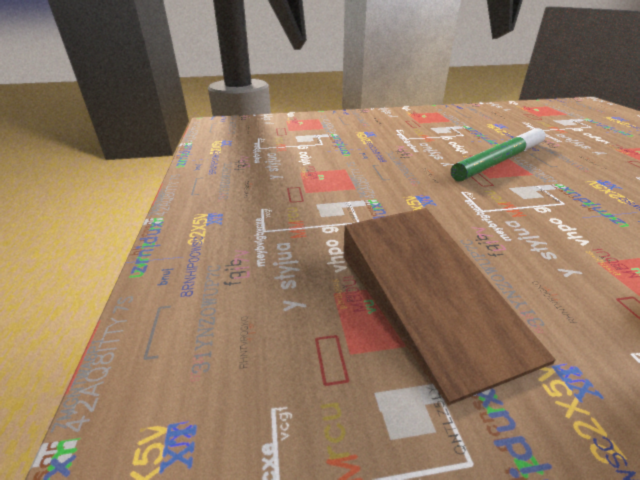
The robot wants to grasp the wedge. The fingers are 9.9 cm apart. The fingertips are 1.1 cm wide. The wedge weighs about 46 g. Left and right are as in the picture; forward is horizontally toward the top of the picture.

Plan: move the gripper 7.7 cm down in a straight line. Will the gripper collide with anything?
No
